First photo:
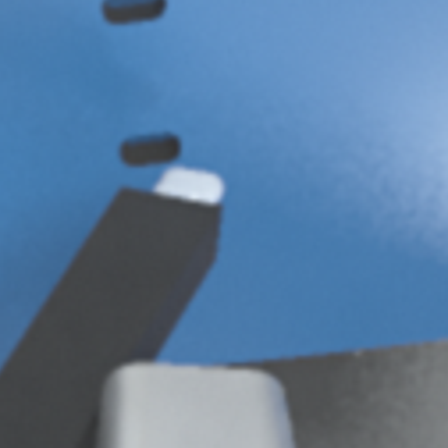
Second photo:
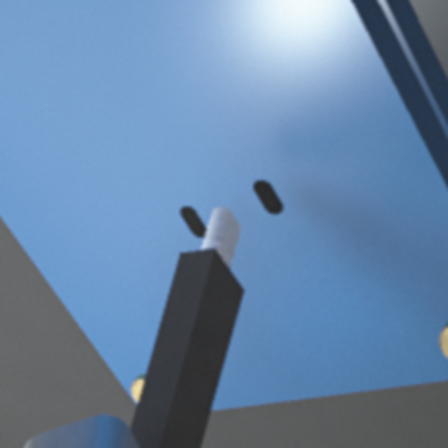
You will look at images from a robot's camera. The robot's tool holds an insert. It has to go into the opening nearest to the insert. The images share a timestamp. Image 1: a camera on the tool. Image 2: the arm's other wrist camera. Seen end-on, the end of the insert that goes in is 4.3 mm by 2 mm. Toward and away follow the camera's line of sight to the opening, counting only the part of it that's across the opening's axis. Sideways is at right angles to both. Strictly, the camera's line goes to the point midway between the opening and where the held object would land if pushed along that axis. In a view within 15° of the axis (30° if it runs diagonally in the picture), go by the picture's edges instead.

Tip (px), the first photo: (193, 183)
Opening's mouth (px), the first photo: (150, 150)
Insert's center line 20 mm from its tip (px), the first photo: (115, 306)
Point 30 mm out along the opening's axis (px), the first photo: (175, 316)
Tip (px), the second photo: (227, 219)
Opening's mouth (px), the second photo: (268, 197)
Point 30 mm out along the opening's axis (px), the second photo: (150, 370)
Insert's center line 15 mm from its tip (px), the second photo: (194, 336)
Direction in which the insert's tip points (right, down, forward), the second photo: [0.28, -0.80, 0.54]
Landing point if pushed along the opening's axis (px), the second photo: (256, 178)
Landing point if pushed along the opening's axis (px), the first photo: (184, 144)
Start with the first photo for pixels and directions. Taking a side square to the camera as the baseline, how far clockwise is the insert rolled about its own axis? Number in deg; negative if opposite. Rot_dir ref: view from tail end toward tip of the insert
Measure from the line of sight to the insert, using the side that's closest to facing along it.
-23.5
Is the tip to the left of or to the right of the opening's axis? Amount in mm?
2.7 mm right
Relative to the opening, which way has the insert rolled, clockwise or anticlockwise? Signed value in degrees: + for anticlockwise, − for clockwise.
-11.5
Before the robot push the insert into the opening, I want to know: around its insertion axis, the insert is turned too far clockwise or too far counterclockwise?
Too far clockwise
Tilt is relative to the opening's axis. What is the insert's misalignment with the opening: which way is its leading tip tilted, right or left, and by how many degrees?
Right, 17.9 degrees
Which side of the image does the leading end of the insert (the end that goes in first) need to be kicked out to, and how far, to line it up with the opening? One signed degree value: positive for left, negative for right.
17.9°
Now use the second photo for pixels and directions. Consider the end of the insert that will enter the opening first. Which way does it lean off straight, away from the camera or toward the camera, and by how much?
Toward the camera, 9.0°
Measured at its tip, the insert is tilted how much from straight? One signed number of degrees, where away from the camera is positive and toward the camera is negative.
-9.0°
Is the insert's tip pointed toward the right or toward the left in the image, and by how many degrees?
Toward the left, 15.5°
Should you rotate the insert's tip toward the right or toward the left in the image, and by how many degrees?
Toward the right, 15.5°
